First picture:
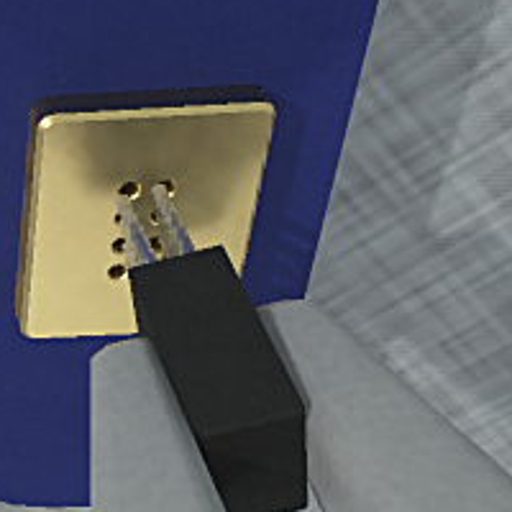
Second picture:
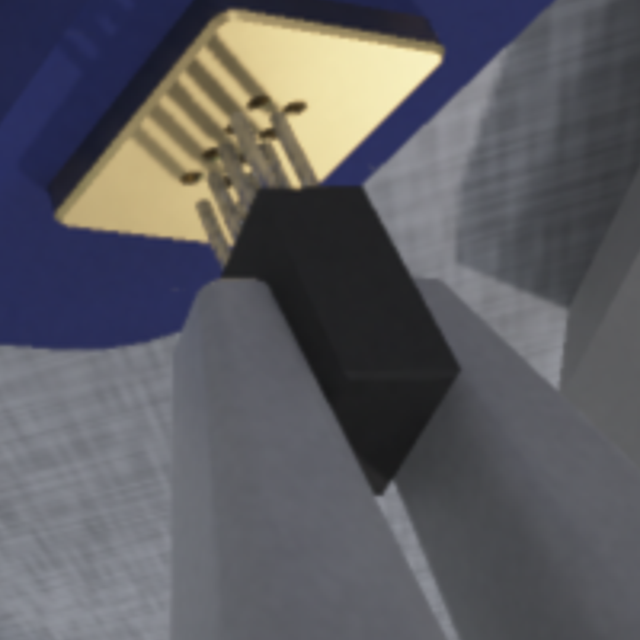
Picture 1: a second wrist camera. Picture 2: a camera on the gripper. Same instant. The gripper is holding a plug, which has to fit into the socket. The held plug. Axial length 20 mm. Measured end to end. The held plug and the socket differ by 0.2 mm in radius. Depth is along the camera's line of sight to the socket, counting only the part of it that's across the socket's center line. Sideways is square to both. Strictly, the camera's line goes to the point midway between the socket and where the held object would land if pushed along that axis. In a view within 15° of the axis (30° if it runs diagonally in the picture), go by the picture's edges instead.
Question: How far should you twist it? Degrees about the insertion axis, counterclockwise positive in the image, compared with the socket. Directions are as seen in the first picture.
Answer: -14

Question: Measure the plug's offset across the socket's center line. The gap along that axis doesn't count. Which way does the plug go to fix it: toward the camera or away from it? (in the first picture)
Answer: Away from the camera, 0.8 mm.

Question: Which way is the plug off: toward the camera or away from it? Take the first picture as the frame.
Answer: Toward the camera, 0.8 mm.

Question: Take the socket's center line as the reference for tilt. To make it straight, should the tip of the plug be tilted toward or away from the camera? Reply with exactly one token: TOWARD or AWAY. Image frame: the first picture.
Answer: AWAY

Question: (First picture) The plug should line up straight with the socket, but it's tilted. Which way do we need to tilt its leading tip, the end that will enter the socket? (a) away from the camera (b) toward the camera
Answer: a
